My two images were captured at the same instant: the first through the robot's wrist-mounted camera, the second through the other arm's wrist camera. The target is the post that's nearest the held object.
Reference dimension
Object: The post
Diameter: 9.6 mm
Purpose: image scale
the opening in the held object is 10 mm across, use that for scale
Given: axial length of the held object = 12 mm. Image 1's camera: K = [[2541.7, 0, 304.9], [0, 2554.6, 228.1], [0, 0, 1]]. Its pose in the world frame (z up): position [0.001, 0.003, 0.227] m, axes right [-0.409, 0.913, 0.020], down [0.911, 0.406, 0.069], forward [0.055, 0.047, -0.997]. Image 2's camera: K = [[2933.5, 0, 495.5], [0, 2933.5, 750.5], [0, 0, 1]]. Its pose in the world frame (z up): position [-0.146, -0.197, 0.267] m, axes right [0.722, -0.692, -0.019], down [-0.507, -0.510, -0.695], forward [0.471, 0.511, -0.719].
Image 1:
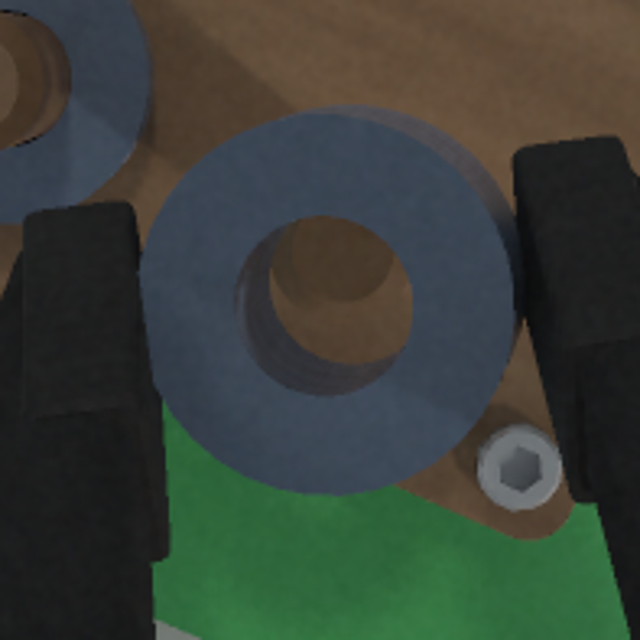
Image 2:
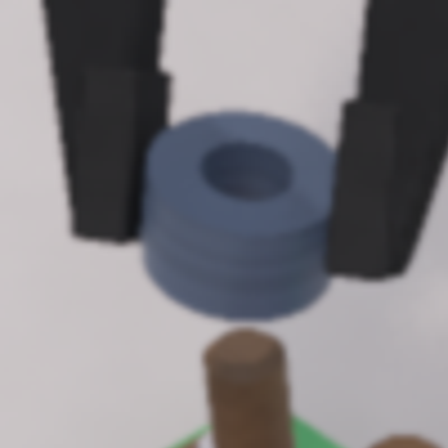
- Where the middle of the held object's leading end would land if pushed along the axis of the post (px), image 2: (245, 339)

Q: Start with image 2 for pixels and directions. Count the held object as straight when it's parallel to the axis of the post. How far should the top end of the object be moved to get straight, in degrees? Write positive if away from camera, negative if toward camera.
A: +3°
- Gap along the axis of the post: 11 mm
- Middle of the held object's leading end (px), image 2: (238, 261)
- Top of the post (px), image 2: (243, 345)
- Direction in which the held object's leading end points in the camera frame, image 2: [-0.15, 0.66, 0.74]

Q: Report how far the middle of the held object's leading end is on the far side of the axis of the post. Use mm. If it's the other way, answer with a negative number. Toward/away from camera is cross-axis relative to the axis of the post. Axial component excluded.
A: 1
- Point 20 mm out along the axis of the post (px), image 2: (228, 196)
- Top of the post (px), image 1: (342, 251)
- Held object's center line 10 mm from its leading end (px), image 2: (245, 188)

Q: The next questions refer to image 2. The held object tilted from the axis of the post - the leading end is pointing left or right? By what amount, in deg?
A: 9° left
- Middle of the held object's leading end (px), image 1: (351, 281)
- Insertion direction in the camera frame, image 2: [0.02, 0.69, 0.72]
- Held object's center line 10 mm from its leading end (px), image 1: (328, 301)
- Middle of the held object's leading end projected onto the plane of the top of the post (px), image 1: (345, 266)
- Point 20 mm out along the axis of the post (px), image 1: (355, 278)

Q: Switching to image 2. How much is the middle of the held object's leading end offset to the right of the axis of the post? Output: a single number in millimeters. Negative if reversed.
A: 0

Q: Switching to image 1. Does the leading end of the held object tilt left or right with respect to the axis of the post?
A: Right

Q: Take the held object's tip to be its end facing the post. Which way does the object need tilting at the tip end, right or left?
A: Left
